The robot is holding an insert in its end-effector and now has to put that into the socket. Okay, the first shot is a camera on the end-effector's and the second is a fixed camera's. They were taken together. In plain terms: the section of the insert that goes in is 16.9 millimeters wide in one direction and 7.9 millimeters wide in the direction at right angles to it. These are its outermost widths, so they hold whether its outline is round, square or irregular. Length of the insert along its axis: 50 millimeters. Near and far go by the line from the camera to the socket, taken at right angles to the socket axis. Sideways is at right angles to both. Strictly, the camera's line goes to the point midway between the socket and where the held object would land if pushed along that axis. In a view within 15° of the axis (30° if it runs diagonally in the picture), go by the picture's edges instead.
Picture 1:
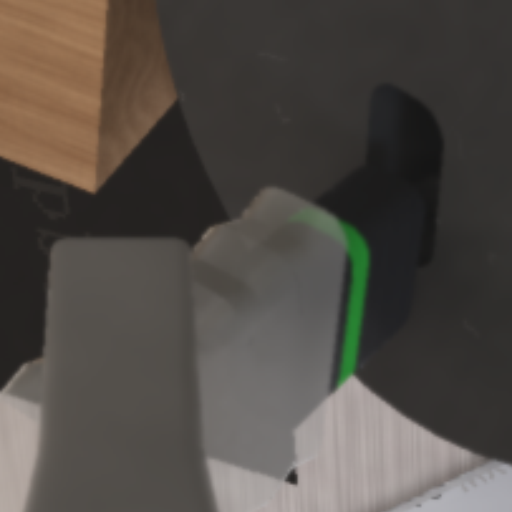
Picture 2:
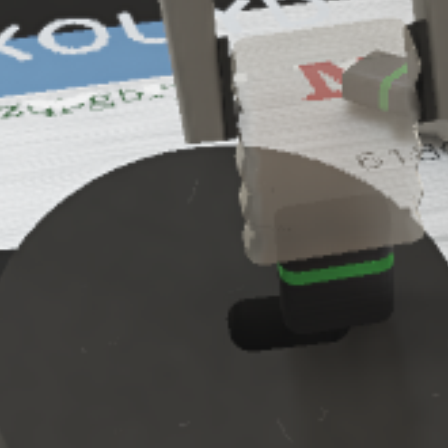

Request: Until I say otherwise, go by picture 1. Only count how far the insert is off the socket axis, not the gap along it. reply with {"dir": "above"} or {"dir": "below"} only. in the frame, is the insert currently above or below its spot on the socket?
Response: {"dir": "below"}
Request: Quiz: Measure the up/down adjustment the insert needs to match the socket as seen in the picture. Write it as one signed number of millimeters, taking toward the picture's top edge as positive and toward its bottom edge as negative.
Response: +4.7 mm
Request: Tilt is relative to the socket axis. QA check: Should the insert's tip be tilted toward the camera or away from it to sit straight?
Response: The tip should be tilted 12° toward the camera.
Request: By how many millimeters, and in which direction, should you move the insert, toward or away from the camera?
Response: 5.8 mm toward the camera
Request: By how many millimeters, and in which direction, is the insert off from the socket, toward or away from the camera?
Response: 5.8 mm away from the camera
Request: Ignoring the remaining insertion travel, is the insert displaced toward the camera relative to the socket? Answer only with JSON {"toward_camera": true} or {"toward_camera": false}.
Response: {"toward_camera": false}
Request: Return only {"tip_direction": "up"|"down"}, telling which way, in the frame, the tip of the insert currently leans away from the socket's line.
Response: {"tip_direction": "up"}
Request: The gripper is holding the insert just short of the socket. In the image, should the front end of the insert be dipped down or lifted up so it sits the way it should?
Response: down
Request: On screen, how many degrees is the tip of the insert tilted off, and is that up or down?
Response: 8°, up
